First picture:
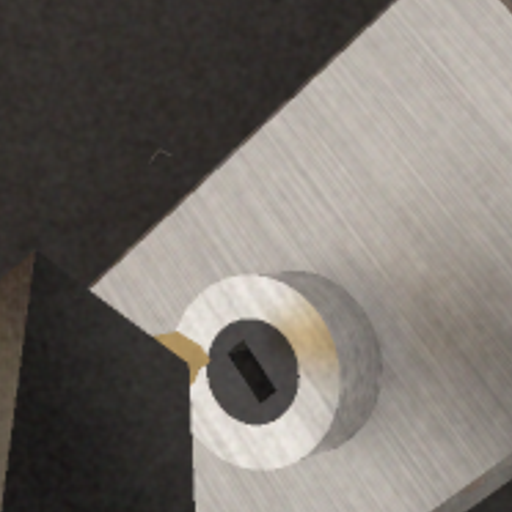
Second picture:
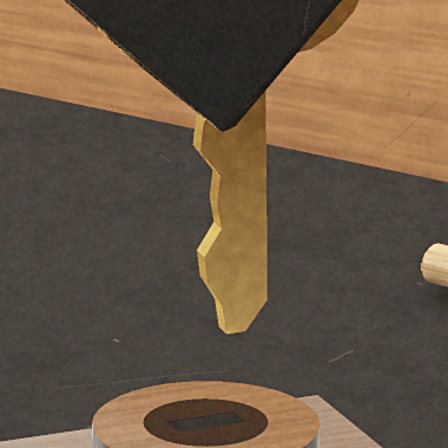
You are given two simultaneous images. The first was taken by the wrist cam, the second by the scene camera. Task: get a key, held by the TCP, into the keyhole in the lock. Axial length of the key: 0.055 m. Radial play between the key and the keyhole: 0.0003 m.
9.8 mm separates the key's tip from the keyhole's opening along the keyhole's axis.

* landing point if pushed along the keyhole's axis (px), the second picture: (231, 419)
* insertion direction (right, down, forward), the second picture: [0.03, 0.93, 0.37]
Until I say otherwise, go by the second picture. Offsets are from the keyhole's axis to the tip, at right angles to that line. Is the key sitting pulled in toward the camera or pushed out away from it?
Pushed out away from the camera, 1 mm.
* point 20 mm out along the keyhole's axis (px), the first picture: (161, 391)
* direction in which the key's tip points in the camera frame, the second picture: [0.05, 0.91, 0.41]
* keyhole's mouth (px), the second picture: (205, 422)
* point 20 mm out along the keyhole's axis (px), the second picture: (205, 233)
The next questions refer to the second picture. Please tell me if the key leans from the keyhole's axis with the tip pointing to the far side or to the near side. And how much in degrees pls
2 deg to the far side
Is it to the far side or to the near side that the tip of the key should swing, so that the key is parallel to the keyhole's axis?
near side
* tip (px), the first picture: (199, 359)
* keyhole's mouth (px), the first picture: (251, 371)
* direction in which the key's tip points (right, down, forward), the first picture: [0.51, 0.08, 0.85]
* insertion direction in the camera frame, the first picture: [0.55, 0.09, 0.83]
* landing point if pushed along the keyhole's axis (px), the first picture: (241, 351)
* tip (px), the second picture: (232, 328)
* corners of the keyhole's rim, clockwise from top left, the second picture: (166, 422), (233, 412), (244, 422), (176, 432)
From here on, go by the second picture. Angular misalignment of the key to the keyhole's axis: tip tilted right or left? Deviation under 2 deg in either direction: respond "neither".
neither
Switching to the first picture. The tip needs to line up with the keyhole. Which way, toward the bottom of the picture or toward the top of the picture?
down
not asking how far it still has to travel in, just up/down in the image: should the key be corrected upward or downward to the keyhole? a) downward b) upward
a
